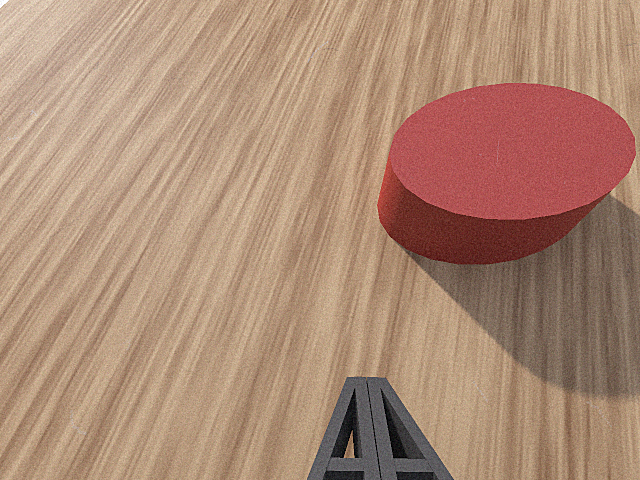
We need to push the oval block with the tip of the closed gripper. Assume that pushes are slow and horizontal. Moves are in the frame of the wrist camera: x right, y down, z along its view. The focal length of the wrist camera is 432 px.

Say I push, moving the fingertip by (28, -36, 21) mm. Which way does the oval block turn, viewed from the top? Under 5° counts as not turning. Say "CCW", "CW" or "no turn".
no turn

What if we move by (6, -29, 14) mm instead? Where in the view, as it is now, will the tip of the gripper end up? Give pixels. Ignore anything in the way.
(384, 251)

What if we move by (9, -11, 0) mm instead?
(410, 342)

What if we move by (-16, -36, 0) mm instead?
(286, 221)
